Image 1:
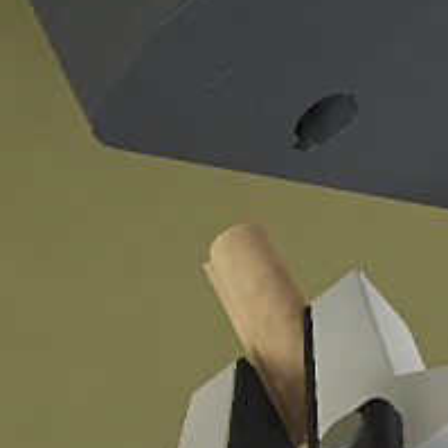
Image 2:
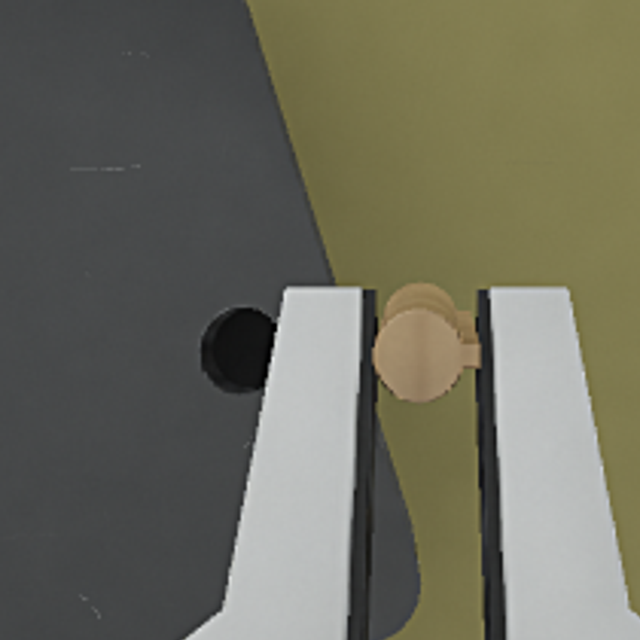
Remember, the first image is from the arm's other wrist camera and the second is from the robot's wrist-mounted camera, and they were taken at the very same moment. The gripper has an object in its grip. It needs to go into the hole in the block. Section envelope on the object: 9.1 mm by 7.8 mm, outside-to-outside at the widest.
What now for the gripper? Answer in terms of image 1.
Swing the object's rear end 5.9° away from the camera, pivoting on its tip. Turn it 18.5° counterclockwise, as seen from its rear end. Move the object 17.8 mm right and 7.2 mm towards the camera. Then guide it straight in.
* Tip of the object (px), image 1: [237, 242]
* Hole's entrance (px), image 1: [327, 119]
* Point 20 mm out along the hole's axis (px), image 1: [404, 241]
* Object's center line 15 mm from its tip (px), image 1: [285, 331]
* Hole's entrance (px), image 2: [242, 350]
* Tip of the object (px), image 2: [420, 320]
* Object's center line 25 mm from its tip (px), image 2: [419, 350]
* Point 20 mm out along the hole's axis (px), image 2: [222, 355]
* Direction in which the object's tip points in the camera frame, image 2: [0.00, 0.13, 0.99]
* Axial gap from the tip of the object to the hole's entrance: 4.6 mm
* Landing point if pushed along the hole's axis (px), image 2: [419, 320]
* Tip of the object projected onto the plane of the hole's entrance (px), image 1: [222, 215]
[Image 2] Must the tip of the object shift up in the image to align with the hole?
No
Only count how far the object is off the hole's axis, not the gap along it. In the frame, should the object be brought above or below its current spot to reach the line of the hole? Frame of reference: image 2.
Below
